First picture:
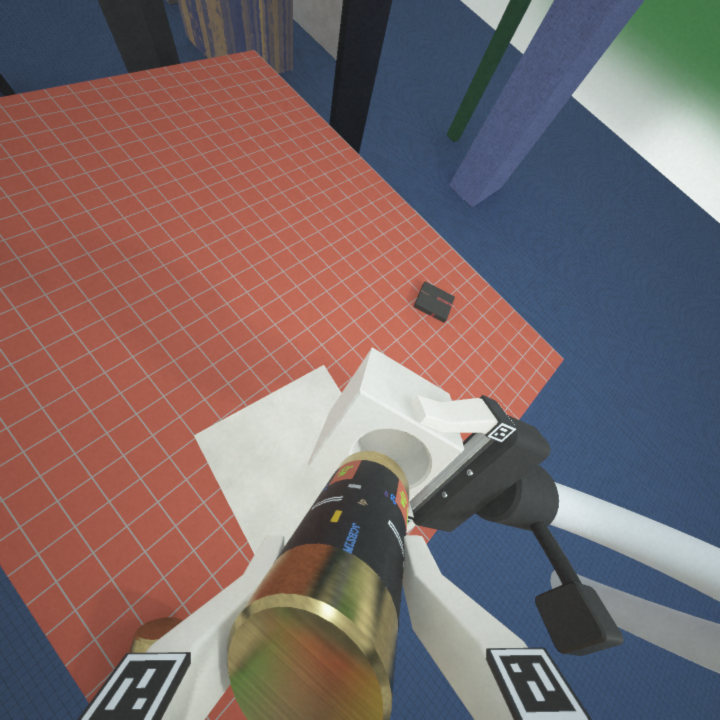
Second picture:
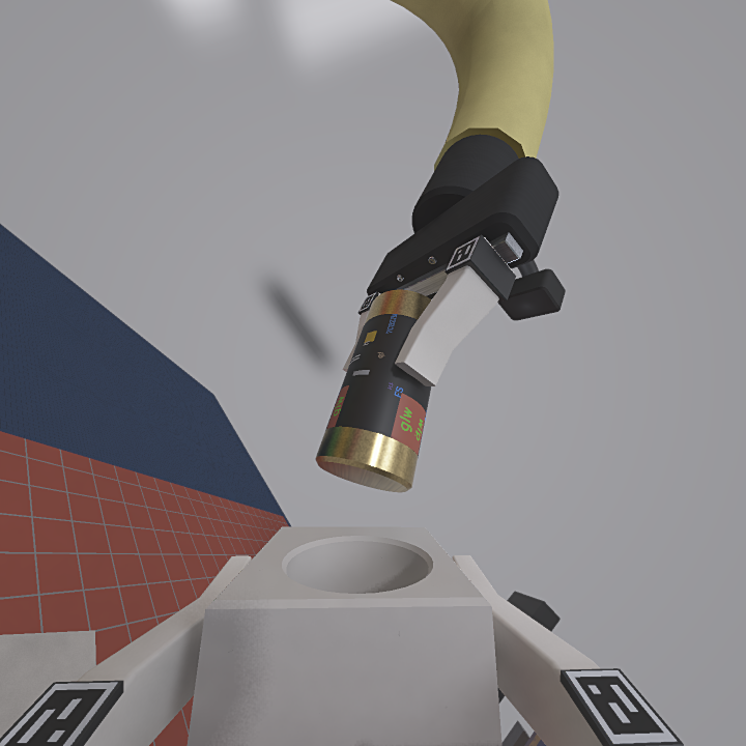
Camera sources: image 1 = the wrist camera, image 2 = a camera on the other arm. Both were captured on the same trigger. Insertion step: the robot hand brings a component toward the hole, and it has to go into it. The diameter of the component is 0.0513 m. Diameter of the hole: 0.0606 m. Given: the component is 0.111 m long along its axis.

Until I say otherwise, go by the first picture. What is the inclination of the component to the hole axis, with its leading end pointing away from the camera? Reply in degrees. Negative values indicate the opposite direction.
20

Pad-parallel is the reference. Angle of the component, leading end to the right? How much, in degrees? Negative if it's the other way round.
15

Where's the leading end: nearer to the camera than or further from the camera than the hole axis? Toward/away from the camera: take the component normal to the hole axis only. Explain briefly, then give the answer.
The first picture: leading end at [371, 486], hole at [389, 462]
The second picture: leading end at [361, 478], hole at [358, 557]
Let g be the gap along the axis, d the offset away from the first picture's camera, and s the offset to the right in the first picture
s ≈ -11.3 mm
In the first picture it looks 17.0 mm out along the axis: 0.7 g + 0.71 d + 0.02 s = 17.0
In the second picture it looks 34.3 mm out along the axis: 0.95 g - 0.15 d - 0.27 s = 34.3
Solving: g = 31.8 mm, d = -7.1 mm
So: nearer

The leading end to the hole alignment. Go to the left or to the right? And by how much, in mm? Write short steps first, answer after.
Leading end at [371, 486], hole at [389, 462]
Gap along the axis ≈ 31.7 mm
Pushed straight in, it lands at [375, 453]
Its miss has a component of 14.7 px to the left
Scale that way ≈ 1.3 px/mm
Offset = 14.7 / 1.3 = 11.3 mm
So: 11.3 mm right

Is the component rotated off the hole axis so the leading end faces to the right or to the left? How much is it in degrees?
6° right

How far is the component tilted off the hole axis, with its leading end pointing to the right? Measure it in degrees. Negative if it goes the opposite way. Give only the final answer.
6
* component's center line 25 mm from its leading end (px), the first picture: [363, 508]
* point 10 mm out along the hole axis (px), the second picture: [359, 532]
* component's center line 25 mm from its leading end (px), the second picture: [374, 432]
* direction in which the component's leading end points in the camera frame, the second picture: [-0.26, 0.84, -0.48]
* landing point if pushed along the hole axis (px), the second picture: [360, 547]
